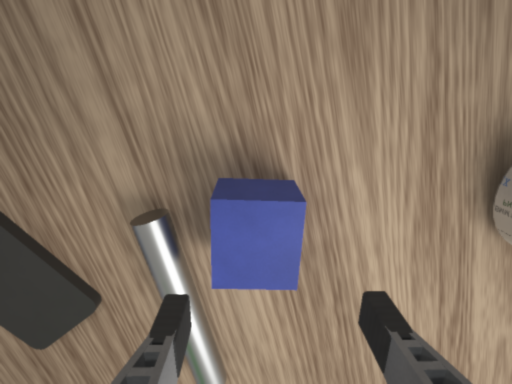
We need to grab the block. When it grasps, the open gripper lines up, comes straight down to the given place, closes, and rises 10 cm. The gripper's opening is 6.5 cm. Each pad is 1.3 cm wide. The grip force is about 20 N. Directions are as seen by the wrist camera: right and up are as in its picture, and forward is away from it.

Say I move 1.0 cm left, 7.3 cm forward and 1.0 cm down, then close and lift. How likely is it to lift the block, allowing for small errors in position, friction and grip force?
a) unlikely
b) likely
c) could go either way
c

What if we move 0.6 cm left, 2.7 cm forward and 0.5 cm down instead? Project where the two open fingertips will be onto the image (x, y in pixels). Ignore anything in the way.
(191, 297) and (326, 294)

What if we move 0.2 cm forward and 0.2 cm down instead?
(193, 314) and (359, 311)

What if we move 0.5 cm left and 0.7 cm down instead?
(178, 329) and (347, 326)

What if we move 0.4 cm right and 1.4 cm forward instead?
(207, 296) and (356, 294)
